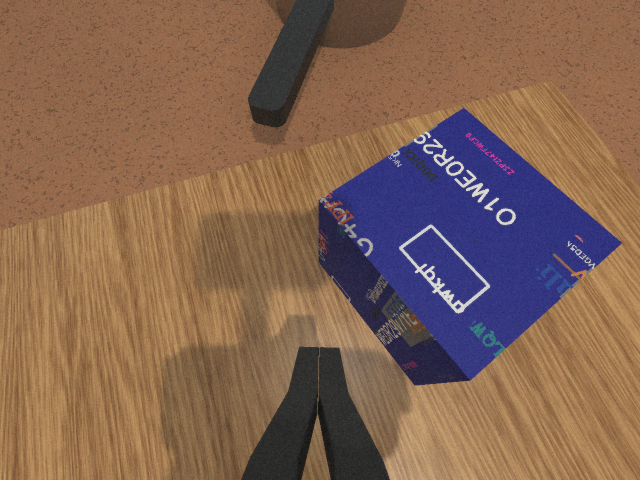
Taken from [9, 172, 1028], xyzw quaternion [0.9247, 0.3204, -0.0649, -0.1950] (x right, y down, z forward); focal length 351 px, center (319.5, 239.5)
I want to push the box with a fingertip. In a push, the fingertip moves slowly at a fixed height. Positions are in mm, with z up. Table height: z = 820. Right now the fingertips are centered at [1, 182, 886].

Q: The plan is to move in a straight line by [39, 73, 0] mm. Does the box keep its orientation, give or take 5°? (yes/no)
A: no

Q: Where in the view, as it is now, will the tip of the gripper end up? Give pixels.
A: [497, 275]

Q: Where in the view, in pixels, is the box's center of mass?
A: [437, 254]

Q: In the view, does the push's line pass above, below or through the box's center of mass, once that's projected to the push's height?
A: Below it

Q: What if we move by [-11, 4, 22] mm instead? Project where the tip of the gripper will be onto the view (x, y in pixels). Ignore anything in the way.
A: [301, 322]

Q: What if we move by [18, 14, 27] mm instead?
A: [392, 351]
